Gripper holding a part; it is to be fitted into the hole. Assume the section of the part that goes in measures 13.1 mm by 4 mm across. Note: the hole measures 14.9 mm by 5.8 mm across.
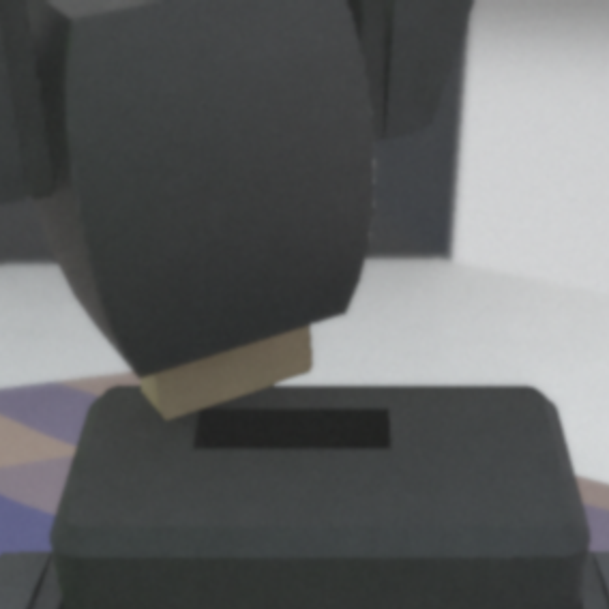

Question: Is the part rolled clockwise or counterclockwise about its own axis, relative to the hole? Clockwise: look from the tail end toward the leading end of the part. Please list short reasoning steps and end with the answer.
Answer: Across its leading end, its midline runs from (156,408) to (299,362)
Matched to the hole, that would run from (151,387) to (307,381)
So it's rolled about 29° counterclockwise
Answer: Counterclockwise
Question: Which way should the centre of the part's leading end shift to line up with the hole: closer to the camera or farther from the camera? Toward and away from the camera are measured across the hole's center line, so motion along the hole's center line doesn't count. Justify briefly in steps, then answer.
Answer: Leading end at (229,384), hole at (293,427)
Gap along the axis ≈ 1.0 mm
Pushed straight in, it lands at (230,396)
Its miss has a component of 34.2 px farther from the camera
Scale that way ≈ 6.7 px/mm
Offset = 34.2 / 6.7 = 5.1 mm
Answer: Closer
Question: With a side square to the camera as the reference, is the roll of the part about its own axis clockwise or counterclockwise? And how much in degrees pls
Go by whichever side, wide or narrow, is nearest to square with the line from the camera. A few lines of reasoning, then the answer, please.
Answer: Across its leading end, its midline runs from (156,408) to (299,362)
Square to the camera, that would run from (150,393) to (307,376)
So it's rolled about 21° counterclockwise
Answer: Counterclockwise, 21 degrees
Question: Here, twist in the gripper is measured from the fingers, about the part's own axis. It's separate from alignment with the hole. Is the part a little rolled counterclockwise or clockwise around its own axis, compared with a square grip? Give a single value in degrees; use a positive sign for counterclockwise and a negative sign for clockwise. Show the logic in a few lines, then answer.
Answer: Across its leading end, its midline runs from (156,408) to (299,362)
Square in the fingers, that would run from (155,406) to (300,364)
So it's rolled about 3° counterclockwise
Answer: +3
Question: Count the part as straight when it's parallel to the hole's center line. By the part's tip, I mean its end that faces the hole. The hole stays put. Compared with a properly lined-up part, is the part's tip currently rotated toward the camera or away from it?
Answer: The tip is rotated 2° away from the camera.
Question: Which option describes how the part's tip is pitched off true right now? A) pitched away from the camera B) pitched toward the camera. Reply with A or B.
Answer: A
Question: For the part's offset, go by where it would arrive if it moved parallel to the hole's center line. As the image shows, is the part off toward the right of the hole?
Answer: No
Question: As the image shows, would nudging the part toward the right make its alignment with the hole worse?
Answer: No
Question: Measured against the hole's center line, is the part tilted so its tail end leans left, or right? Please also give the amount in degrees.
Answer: Left, 3 degrees
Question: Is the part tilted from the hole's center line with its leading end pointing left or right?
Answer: Right
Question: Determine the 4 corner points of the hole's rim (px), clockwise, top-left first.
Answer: (199,408), (389,408), (391,448), (192,448)
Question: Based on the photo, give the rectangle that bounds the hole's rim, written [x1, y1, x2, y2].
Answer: [192, 408, 391, 448]
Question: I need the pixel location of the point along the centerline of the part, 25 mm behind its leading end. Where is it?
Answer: (185,46)
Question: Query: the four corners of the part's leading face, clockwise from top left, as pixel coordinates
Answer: (147,397), (288,351), (310,372), (166,420)
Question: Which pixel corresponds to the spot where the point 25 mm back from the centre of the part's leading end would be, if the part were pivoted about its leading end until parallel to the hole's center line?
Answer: (203,41)
